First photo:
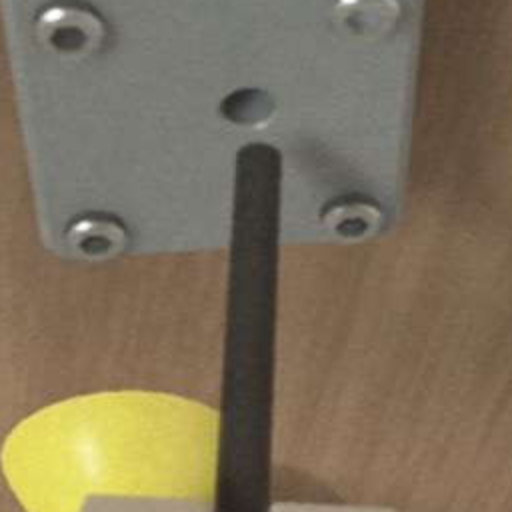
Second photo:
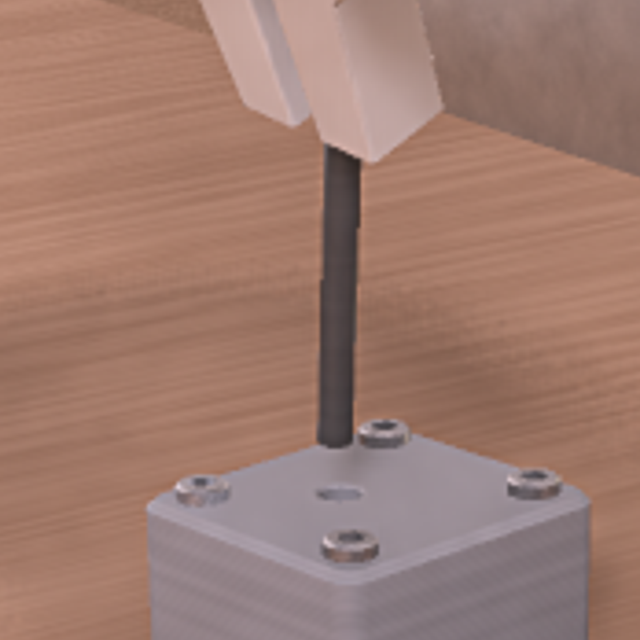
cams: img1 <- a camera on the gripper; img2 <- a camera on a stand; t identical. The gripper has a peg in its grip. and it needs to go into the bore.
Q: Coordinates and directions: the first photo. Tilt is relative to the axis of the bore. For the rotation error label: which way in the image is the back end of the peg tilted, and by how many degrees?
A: Left, 7°
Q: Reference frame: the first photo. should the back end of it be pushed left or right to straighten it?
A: right
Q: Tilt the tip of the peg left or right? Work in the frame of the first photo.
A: Left
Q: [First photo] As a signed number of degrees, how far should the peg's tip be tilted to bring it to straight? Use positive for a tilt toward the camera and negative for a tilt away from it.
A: +3°
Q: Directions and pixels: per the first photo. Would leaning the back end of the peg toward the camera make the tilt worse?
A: Yes
